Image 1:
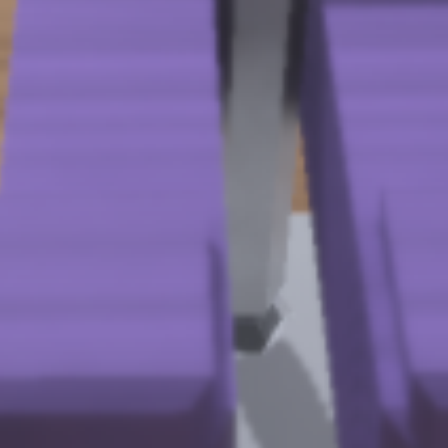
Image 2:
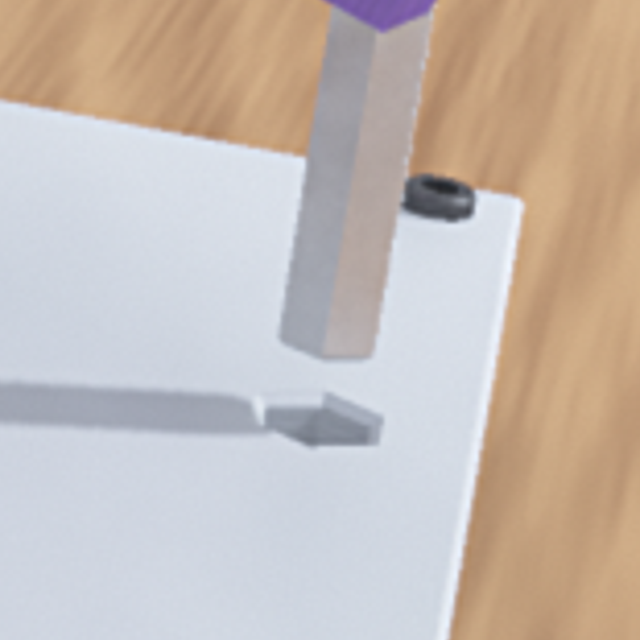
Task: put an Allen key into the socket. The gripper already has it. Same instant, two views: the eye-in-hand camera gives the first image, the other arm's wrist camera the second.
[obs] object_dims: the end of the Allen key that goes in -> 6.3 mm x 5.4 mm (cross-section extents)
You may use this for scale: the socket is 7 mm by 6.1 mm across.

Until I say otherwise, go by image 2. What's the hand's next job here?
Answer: It's lined up and straight, so guide it straight in.
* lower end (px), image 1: (242, 285)
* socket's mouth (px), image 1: (237, 313)
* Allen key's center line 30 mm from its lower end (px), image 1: (255, 50)
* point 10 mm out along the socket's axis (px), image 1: (240, 248)
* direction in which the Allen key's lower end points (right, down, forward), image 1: [0.03, 0.58, 0.82]
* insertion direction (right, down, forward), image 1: [0.03, 0.58, 0.82]
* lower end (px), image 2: (327, 343)
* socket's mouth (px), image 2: (316, 418)
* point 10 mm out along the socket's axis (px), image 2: (344, 254)
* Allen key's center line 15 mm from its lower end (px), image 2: (368, 93)
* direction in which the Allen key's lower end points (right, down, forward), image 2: [-0.13, 0.95, 0.28]
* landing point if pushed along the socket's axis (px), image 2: (314, 419)
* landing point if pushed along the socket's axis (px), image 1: (240, 315)
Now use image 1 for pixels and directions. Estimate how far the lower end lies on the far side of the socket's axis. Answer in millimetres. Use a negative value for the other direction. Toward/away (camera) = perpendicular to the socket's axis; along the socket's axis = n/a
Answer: -0.1
